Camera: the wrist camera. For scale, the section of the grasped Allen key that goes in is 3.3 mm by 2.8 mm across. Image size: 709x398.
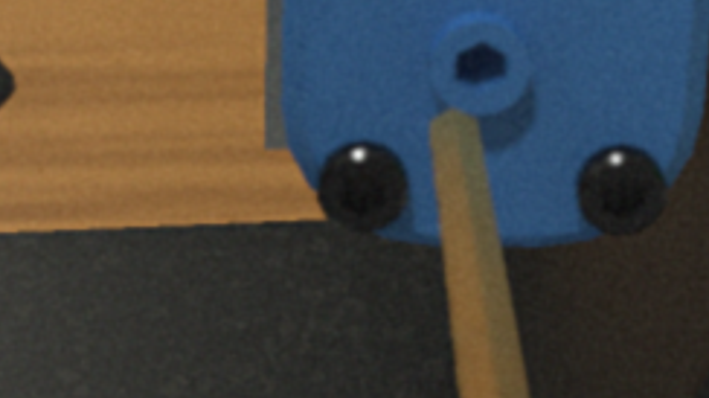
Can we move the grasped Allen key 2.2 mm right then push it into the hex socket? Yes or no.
No. Swing the grasped Allen key's tail end 6° farther from the camera, pivoting on its tip. Twist it 4° clockwise, as seen from its tail end. Then make that move, and guide it straight in.
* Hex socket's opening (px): [480, 68]
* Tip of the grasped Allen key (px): [453, 132]
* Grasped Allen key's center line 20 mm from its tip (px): [472, 256]
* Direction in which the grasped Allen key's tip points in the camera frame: [-0.09, -0.23, 0.97]
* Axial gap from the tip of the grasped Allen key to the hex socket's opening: 8.6 mm
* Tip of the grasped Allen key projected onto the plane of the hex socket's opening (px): [447, 75]
